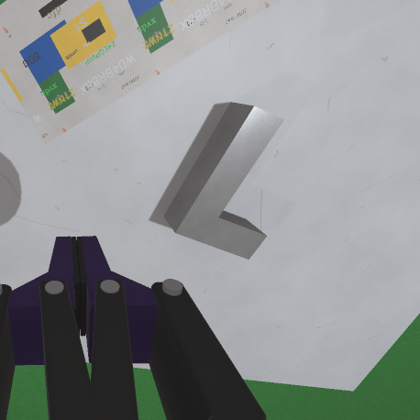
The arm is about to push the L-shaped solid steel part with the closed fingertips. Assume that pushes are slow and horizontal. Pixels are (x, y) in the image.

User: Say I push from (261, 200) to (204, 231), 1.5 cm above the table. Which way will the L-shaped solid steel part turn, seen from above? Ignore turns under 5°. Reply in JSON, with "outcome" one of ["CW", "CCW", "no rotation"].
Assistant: {"outcome": "CW"}
